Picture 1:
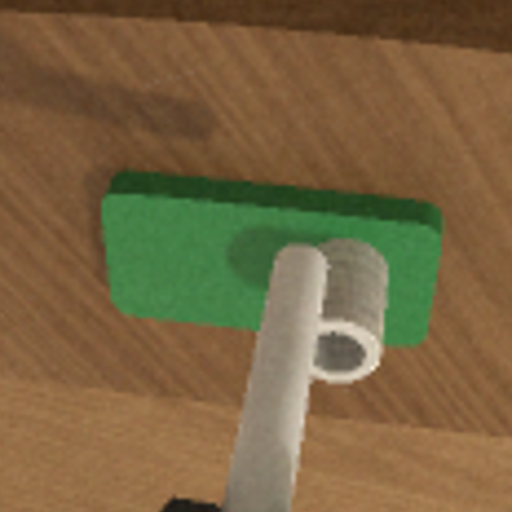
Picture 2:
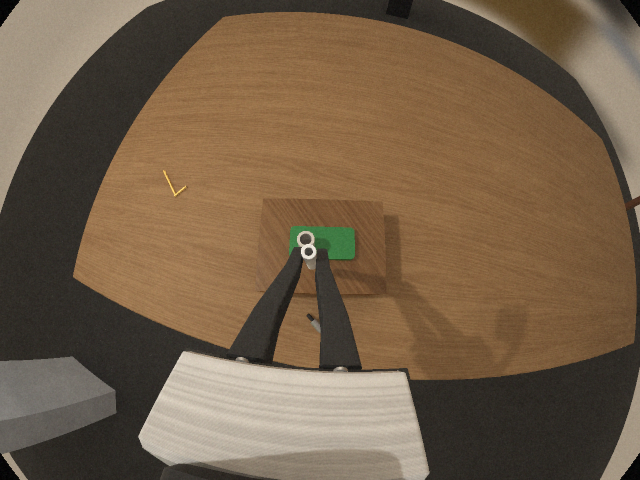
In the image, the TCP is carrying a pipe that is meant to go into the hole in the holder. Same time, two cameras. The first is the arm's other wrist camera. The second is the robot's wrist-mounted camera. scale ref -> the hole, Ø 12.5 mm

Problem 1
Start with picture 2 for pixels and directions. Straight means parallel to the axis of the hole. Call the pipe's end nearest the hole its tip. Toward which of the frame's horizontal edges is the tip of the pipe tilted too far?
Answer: Toward the top edge
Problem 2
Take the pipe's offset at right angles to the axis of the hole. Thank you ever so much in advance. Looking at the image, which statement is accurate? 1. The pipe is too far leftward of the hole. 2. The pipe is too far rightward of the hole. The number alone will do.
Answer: 2
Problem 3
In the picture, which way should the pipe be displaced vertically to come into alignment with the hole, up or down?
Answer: Up
